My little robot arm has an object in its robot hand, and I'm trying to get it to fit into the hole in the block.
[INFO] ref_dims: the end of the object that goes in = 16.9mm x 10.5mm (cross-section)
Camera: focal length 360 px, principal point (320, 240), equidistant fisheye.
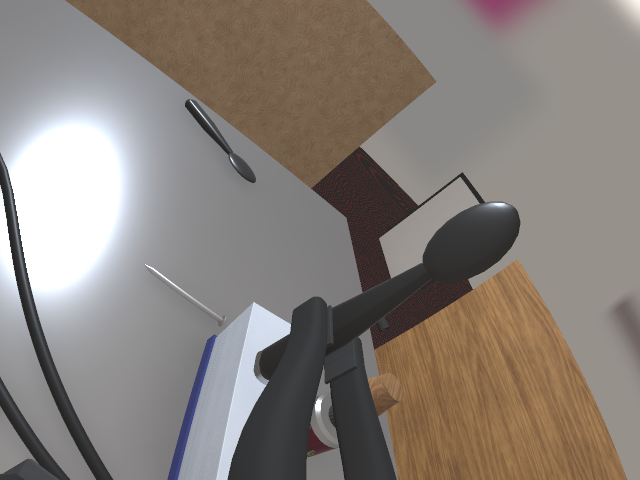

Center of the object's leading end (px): (264, 369)
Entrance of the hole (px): (265, 367)
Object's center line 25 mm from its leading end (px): (308, 344)
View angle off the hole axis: 44°
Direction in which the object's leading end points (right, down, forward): [-0.79, 0.56, 0.25]
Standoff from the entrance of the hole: 7 mm
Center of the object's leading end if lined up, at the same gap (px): (274, 361)
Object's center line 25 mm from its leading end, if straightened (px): (300, 344)
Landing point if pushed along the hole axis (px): (256, 375)
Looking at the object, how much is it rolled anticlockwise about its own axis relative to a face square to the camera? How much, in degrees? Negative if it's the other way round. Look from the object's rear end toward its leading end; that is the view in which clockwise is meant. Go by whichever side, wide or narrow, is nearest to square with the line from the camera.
-33
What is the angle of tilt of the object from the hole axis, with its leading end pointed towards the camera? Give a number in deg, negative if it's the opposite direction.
+13
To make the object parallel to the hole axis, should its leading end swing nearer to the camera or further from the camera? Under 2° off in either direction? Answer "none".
Further
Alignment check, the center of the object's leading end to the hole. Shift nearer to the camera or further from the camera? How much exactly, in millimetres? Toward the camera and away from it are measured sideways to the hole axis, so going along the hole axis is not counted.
8 mm further
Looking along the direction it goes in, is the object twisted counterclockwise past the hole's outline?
Yes.
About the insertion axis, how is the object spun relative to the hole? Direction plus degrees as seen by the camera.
CCW 17°
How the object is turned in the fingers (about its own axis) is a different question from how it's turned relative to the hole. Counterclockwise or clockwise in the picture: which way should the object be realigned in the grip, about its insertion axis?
clockwise
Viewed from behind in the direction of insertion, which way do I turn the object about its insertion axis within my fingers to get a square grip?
Clockwise
